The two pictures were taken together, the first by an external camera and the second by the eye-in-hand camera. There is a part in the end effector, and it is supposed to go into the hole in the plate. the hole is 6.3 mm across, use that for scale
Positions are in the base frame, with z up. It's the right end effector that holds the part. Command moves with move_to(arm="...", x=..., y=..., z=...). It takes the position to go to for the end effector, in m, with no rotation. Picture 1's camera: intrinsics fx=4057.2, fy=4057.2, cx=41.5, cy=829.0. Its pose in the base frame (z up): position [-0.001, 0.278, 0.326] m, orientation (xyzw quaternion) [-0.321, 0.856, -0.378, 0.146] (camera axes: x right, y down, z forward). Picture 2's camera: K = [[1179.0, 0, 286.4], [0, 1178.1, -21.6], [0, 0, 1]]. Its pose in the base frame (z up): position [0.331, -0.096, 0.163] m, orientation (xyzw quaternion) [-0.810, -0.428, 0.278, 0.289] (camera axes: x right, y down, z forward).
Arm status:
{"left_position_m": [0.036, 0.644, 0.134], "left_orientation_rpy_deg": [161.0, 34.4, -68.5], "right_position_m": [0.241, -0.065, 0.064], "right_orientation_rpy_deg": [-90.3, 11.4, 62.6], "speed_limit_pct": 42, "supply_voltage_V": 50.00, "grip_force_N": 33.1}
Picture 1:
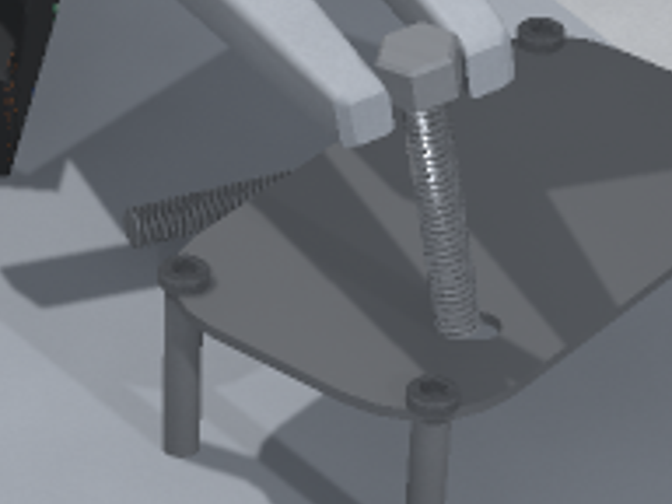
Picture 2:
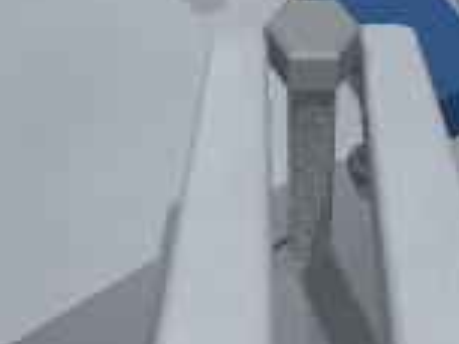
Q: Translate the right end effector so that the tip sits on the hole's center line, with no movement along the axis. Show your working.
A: Now at [0.241, -0.065, 0.064]
Move by [-0.001, -0.002, 0.000]
x: 0.241 - 0.001 = 0.240
y: -0.065 - 0.002 = -0.067
z: 0.064 + 0.000 = 0.064
Final answer: move_to(arm="right", x=0.240, y=-0.067, z=0.064)
